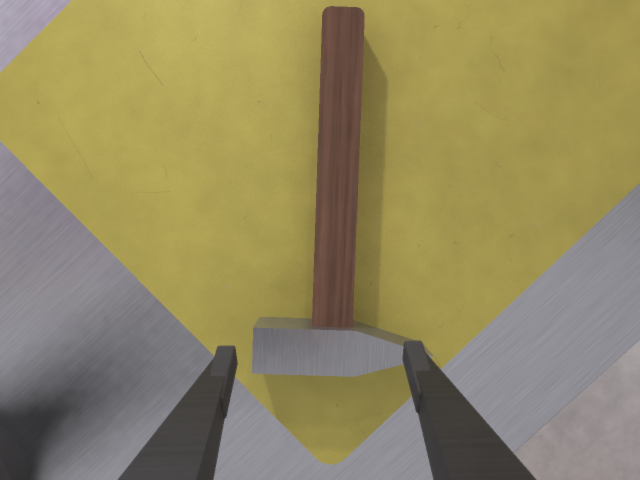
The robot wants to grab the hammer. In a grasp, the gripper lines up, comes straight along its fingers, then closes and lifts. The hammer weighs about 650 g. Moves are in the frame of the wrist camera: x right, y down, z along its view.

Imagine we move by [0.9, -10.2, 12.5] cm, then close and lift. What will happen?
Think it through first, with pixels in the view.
Open fingertips: [292, 126] and [376, 124]
Their height above the table: 3.3 cm
Way in: clear.
Between the pads: nothing. They close 1.1 cm short of it.
Answer: The fingers miss it, and close on air.

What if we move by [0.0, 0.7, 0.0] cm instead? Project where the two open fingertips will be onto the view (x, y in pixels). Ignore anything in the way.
[236, 376] and [402, 372]

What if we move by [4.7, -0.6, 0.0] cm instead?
[392, 335] and [557, 331]

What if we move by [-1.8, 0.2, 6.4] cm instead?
[225, 321] and [336, 318]

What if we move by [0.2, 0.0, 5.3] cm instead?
[265, 321] and [383, 318]
